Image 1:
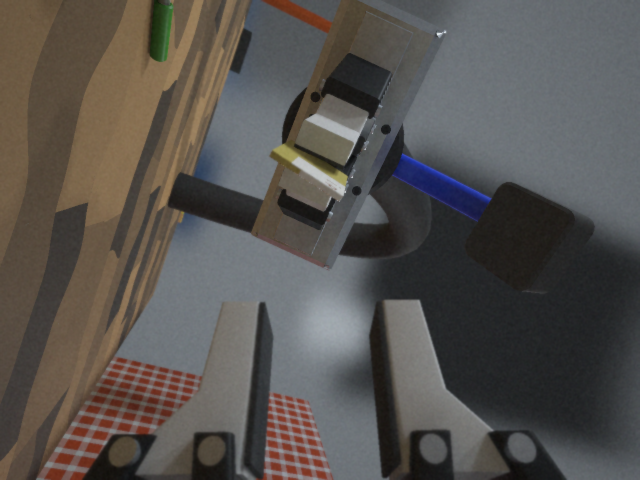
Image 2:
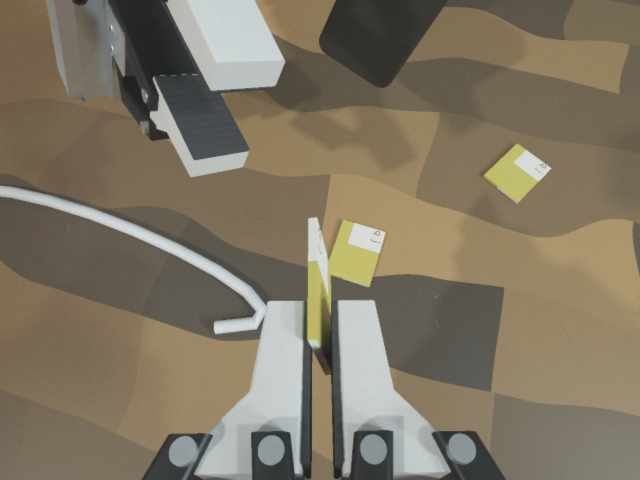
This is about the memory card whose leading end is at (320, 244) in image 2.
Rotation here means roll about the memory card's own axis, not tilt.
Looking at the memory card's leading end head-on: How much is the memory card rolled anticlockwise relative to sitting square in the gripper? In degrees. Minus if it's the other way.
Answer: -9

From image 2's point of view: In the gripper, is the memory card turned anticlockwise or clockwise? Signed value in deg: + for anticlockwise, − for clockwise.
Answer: 9
